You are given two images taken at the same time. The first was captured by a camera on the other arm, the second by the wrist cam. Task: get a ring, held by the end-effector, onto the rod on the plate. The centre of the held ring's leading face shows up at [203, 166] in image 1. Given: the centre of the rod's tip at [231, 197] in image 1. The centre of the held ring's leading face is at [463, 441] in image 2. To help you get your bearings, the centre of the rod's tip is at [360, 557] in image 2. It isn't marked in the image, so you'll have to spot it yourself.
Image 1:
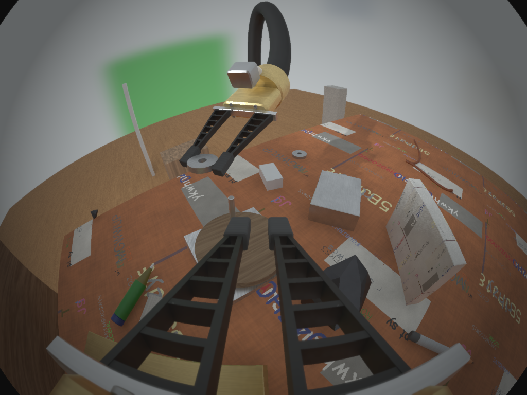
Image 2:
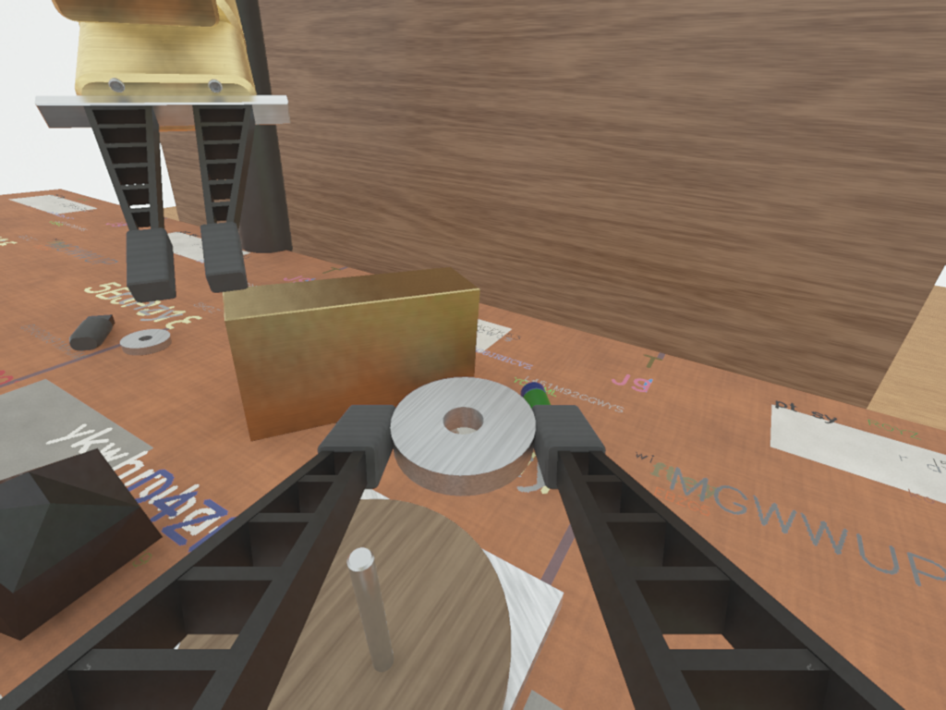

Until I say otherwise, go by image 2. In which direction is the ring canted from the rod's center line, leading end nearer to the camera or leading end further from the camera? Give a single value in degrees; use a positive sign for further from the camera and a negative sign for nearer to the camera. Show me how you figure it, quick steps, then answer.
If it were straight, the ring would be seen about 46° from end-on
It's seen about 46° from end-on
Its tail end leans 46 - 46 = 0°
Answer: 0
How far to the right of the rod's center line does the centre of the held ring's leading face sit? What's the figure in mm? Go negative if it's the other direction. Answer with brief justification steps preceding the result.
Leading end at [463, 441], rod at [360, 557]
Gap along the axis ≈ 34.0 mm
Pushed straight on, it lands at [465, 535]
Its miss has a component of 106.8 px to the right
Scale that way ≈ 3.94 px/mm
Offset = 106.8 / 3.94 = 27.1 mm
Answer: 27.1
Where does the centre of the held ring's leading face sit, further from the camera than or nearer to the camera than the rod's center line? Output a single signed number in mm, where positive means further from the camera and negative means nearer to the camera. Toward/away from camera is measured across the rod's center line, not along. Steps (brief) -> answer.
Image 2: leading end at [463, 441], rod at [360, 557]
Image 1: leading end at [203, 166], rod at [231, 197]
Let g be the gap along the axis, d the offset away from image 2's camera, and s the offset to the right in image 2
s ≈ 27.1 mm
In image 2 it looks 16.3 mm out along the axis: 0.57 g + 0.81 d - 0.15 s = 16.3
In image 1 it looks 32.8 mm out along the axis: 0.8 g - 0.56 d + 0.22 s = 32.8
Solving: g = 34.3 mm, d = 1.0 mm
Answer: 1.0
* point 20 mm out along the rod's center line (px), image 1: [229, 181]
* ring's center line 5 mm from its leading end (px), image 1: [202, 161]
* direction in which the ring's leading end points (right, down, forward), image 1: [-0.03, 0.80, 0.60]
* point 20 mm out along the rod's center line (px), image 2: [348, 505]
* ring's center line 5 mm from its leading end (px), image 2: [463, 424]
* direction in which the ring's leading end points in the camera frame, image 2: [0.00, 0.83, 0.55]
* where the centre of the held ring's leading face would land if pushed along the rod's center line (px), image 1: [207, 193]
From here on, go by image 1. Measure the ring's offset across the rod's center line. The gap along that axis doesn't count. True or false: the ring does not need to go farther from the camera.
True
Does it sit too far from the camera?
Yes.
